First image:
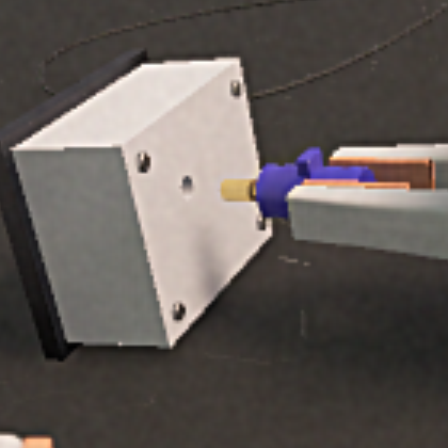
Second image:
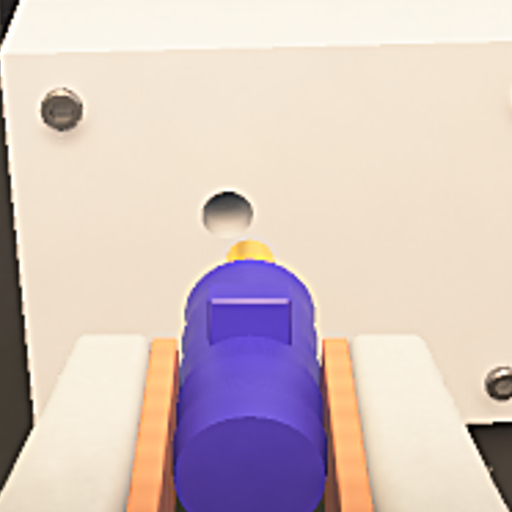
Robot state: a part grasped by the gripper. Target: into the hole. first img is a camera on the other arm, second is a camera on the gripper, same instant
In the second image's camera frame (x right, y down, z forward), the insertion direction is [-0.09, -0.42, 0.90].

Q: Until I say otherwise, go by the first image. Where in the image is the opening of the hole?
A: [187, 187]
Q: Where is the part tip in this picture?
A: [225, 189]
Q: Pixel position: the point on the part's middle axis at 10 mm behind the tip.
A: [266, 191]
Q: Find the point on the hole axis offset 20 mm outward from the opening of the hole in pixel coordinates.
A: [272, 186]
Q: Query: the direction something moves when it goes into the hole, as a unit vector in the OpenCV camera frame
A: [-0.92, -0.03, 0.38]
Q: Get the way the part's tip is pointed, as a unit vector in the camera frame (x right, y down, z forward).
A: [-0.89, -0.08, 0.45]
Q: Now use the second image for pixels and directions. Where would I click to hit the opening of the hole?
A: [227, 215]
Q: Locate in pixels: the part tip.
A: [249, 260]
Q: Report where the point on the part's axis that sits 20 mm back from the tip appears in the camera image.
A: [249, 375]
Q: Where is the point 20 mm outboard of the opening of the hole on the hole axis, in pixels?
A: [244, 309]
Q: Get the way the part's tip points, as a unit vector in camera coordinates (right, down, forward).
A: [0.00, -0.43, 0.90]
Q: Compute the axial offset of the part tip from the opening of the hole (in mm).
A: 8
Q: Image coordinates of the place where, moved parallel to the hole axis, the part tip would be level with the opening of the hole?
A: [242, 225]
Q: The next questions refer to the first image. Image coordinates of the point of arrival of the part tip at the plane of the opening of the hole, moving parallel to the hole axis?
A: [191, 190]
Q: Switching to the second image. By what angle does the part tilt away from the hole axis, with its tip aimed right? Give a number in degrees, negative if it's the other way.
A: 5.3
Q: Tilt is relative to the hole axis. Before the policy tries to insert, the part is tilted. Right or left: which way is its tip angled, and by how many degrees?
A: Right, 5.3 degrees
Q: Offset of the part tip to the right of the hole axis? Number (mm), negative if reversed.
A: 1
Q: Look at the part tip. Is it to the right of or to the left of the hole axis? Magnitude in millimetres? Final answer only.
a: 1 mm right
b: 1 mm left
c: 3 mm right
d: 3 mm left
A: a
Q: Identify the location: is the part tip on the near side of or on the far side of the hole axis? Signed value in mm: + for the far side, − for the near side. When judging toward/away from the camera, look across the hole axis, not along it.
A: 2
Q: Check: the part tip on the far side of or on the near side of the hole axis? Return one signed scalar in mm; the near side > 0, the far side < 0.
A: -2
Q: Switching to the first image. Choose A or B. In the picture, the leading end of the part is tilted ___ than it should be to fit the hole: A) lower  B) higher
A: B
